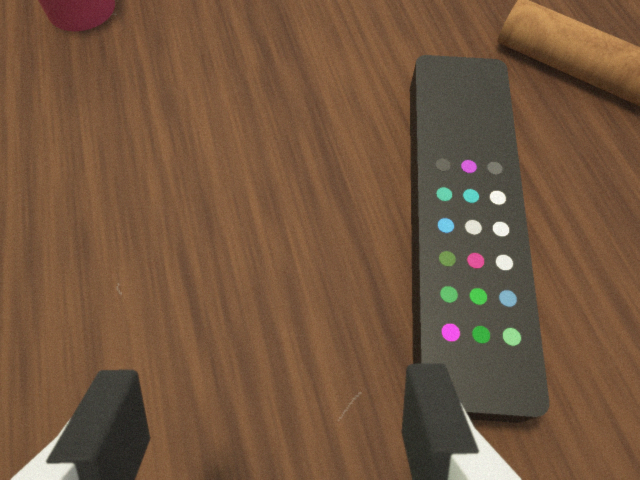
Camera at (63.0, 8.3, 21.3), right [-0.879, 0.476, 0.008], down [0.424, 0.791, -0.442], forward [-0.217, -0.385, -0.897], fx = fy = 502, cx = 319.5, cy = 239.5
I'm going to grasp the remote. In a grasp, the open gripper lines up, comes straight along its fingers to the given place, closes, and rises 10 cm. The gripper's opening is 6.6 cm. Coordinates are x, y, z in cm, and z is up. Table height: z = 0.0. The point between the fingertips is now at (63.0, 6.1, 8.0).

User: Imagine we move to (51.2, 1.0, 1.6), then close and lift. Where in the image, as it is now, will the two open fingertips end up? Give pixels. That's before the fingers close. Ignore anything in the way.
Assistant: (394, 196) and (537, 194)

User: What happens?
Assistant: It's held firmly, and lifts cleanly.

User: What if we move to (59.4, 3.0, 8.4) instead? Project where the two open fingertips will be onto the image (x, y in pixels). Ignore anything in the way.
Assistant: (221, 240) and (451, 236)

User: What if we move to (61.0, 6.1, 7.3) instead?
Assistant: (220, 373) and (459, 368)

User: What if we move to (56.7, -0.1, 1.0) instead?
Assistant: (275, 233) and (420, 231)

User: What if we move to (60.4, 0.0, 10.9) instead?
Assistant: (121, 123) and (375, 120)

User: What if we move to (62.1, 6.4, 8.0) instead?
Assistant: (182, 400) and (439, 394)

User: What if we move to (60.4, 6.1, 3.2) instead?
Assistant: (256, 388) and (444, 384)
